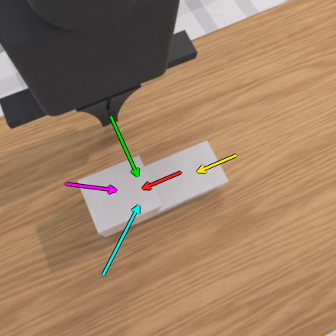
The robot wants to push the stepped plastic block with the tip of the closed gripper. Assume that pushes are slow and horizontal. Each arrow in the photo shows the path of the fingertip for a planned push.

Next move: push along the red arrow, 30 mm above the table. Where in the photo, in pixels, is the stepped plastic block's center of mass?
(142, 192)

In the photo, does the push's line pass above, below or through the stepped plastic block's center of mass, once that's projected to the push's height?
Through it

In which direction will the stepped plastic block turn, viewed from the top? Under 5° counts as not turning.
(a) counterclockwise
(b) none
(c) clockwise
b
